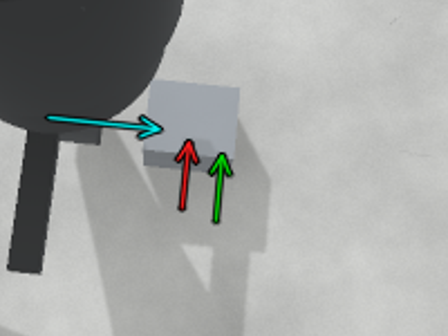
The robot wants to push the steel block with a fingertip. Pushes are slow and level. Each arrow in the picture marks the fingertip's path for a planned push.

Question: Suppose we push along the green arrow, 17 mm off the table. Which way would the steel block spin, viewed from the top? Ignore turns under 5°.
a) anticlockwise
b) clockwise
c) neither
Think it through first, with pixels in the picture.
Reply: The push goes from (216, 221) to (222, 155).
In the picture, it goes mostly up.
The center of mass is at (190, 128).
The push's line passes right of the center of mass.
Pushing up, right of the center of mass, turns it counterclockwise.
Answer: a
